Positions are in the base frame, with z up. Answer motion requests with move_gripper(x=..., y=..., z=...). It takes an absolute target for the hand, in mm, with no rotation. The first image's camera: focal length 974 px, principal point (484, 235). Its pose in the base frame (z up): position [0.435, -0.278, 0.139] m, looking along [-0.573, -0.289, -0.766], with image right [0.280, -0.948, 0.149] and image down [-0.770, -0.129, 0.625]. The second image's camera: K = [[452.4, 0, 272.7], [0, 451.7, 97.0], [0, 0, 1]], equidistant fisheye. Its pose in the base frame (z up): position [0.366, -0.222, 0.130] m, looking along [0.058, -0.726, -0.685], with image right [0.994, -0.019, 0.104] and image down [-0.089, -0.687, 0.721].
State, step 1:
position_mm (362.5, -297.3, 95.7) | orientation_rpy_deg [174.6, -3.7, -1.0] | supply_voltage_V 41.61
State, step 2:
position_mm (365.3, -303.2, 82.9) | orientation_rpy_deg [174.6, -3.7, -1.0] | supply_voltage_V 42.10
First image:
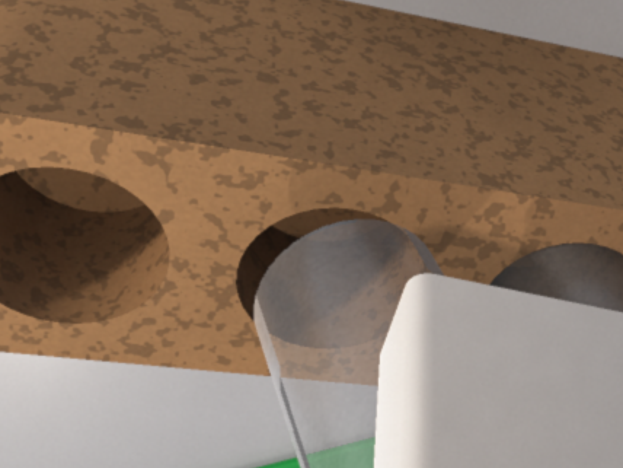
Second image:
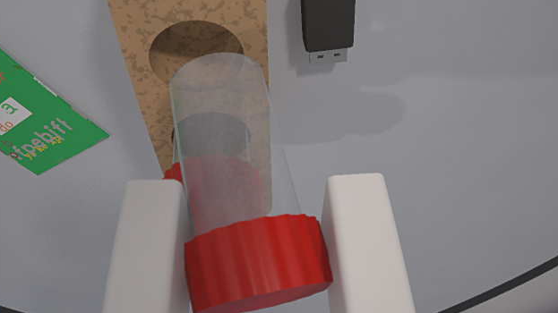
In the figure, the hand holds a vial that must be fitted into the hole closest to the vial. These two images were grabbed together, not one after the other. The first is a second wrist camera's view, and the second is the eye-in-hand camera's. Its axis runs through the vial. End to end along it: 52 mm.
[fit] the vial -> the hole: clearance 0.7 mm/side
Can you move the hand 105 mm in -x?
move_gripper(x=260.3, y=-303.2, z=82.9)

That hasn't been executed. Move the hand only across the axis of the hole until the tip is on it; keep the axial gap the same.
move_gripper(x=360.6, y=-302.6, z=82.9)

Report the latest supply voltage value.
42.10 V
